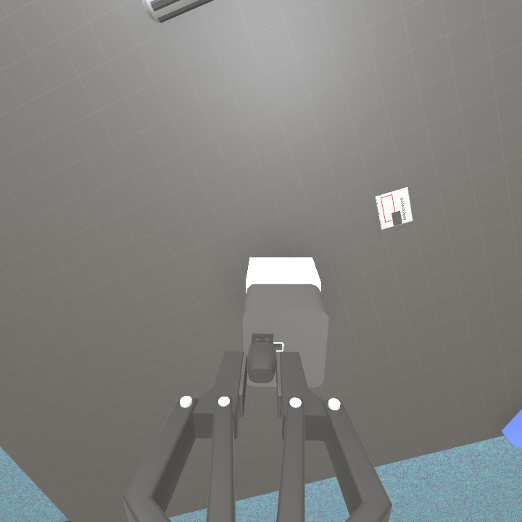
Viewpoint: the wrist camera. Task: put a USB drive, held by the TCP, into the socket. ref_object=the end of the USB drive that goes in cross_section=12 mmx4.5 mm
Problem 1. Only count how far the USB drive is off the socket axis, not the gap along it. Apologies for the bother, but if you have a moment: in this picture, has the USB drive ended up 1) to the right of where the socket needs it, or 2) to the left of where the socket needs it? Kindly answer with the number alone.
2
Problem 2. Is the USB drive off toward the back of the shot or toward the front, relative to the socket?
Toward the front
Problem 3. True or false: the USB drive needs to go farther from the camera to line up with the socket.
True
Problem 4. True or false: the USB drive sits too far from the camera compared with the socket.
False
